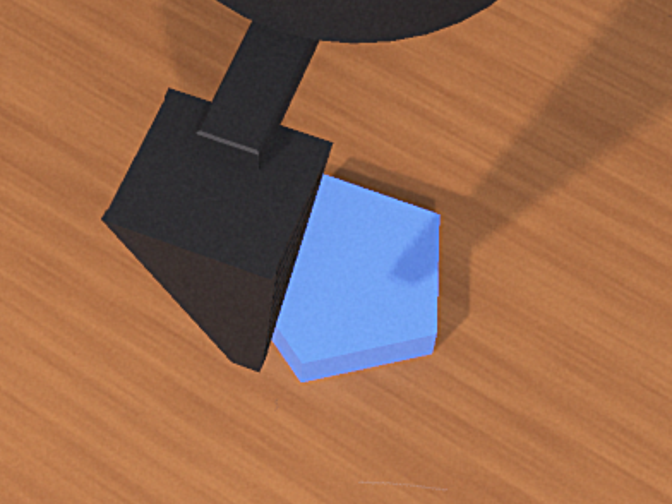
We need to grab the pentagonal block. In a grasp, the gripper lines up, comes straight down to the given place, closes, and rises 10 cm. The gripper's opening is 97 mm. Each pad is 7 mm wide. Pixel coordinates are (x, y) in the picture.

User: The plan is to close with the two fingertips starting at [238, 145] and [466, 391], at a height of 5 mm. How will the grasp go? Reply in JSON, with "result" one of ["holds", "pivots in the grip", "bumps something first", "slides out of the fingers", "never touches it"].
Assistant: {"result": "holds"}
